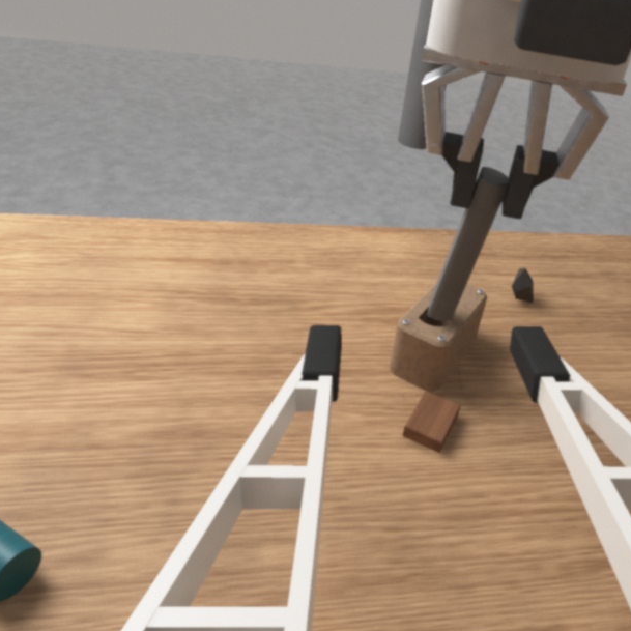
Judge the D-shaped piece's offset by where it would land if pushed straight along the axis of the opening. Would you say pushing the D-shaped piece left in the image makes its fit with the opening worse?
No
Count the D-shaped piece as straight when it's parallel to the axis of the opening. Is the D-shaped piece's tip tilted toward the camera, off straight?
No.
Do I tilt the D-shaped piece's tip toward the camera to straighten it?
Yes.
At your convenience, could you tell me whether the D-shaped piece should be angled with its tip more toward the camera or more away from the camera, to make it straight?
Toward
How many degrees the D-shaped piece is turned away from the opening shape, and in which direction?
20° counterclockwise
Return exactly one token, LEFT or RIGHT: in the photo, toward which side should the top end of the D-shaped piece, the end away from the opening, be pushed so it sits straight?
LEFT
